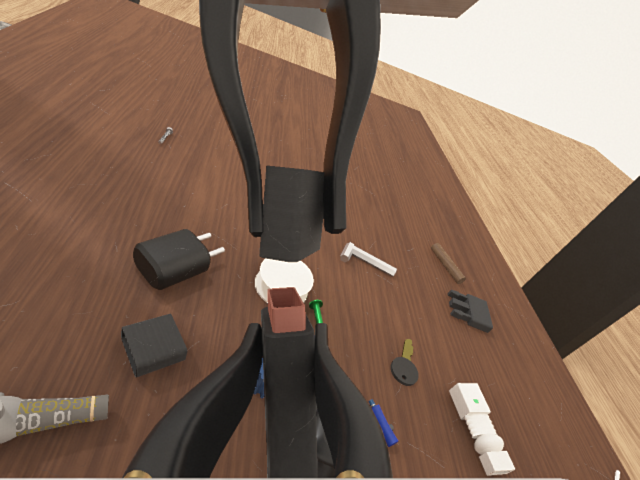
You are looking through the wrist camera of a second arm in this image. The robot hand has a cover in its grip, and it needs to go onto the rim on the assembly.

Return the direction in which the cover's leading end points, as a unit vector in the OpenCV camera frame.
[-0.10, 0.98, 0.16]

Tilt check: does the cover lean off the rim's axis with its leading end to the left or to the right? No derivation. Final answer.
Left

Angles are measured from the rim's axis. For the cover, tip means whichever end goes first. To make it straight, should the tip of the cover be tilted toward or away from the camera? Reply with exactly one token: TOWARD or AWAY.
TOWARD

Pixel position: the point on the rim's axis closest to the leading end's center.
[283, 254]

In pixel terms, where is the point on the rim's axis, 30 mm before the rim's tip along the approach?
[281, 215]

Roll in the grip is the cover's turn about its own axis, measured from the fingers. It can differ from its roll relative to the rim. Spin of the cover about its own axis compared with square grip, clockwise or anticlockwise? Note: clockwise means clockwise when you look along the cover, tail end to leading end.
Clockwise

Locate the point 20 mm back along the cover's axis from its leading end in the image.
[297, 198]

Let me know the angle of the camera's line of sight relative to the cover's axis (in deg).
78°

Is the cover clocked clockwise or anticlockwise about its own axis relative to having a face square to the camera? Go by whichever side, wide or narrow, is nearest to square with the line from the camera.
Clockwise

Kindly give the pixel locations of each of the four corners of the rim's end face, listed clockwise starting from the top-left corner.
[267, 288], [294, 286], [305, 307], [272, 309]

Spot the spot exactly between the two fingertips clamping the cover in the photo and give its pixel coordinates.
[296, 233]

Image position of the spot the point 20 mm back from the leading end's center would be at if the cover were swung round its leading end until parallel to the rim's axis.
[290, 198]

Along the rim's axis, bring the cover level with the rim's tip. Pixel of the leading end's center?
[293, 294]

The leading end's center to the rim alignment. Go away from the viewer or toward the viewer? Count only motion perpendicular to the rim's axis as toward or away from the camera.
Toward

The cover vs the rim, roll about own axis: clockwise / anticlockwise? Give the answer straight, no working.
Clockwise

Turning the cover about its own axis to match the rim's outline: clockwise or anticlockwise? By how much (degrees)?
Anticlockwise, 27°

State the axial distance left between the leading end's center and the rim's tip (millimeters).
16 mm

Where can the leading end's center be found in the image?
[292, 252]

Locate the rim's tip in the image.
[284, 297]
